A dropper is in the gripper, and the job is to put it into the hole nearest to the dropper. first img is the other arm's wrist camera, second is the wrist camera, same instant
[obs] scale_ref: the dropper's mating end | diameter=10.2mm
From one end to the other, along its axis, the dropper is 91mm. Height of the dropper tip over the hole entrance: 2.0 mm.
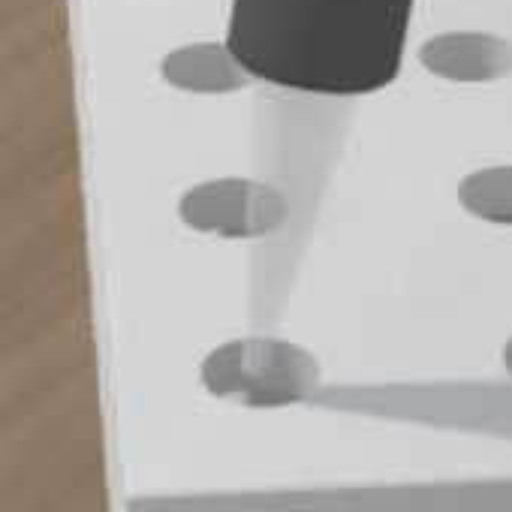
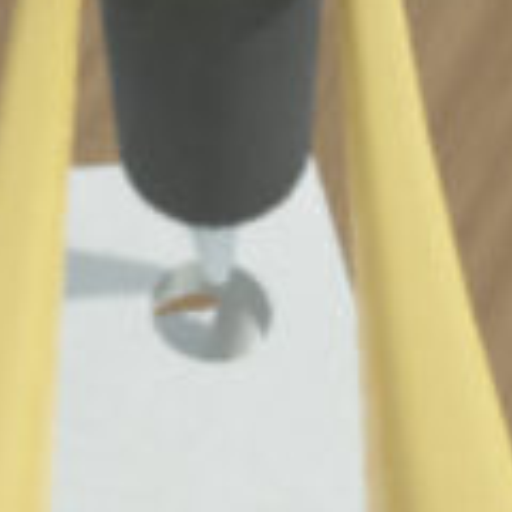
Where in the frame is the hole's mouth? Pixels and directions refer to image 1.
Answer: (260, 372)

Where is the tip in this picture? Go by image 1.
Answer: (253, 371)

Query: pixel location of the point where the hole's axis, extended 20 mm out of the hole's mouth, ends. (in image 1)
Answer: (263, 194)

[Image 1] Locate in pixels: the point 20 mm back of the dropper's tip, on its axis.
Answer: (290, 173)

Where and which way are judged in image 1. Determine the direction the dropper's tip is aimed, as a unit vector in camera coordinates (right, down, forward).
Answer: [-0.14, 0.87, 0.48]

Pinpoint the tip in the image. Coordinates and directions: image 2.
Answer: (217, 274)

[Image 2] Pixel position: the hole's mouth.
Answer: (211, 310)

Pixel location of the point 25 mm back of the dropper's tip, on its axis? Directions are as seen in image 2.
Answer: (215, 169)

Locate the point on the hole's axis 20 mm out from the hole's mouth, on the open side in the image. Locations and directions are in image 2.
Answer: (239, 187)

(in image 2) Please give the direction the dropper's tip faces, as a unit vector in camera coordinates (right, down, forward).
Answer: [0.02, 0.52, 0.85]

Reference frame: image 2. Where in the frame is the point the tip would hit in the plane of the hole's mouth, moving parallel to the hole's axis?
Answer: (215, 285)

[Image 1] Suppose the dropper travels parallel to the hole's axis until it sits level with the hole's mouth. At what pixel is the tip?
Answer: (252, 388)

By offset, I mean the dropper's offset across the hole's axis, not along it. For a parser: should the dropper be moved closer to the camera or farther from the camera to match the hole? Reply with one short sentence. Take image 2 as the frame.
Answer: It should be moved closer to the camera.

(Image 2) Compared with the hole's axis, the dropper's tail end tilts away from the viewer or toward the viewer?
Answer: toward

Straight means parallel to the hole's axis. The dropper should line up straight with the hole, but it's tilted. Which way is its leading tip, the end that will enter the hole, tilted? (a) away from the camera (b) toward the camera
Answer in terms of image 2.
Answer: a

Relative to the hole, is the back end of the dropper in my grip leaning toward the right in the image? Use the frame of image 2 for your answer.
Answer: No

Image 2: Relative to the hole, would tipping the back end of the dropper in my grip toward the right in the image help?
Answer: Yes
